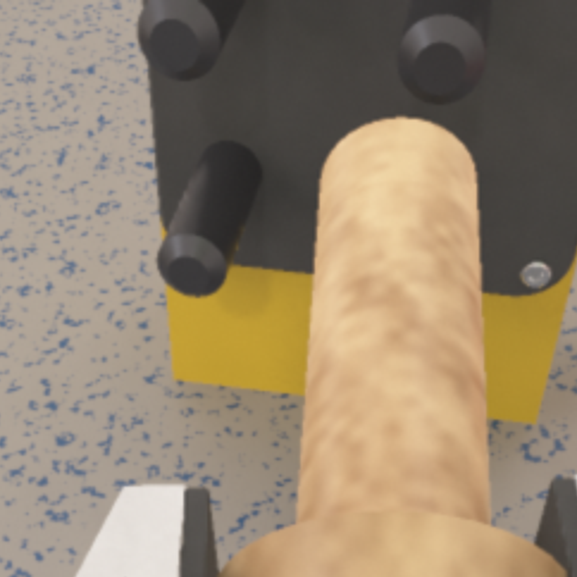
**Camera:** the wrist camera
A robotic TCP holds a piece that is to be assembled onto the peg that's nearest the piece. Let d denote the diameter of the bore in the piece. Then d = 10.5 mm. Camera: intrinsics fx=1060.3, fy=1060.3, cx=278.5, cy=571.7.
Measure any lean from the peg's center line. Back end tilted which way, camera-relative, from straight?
Away from the camera.
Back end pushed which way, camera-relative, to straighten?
Toward the camera.
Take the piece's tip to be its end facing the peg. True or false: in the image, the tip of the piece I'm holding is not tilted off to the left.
False
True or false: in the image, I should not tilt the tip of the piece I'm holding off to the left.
True
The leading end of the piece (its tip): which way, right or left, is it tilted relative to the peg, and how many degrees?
Left, 7°
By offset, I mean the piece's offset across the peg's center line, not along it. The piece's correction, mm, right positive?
2.0 mm
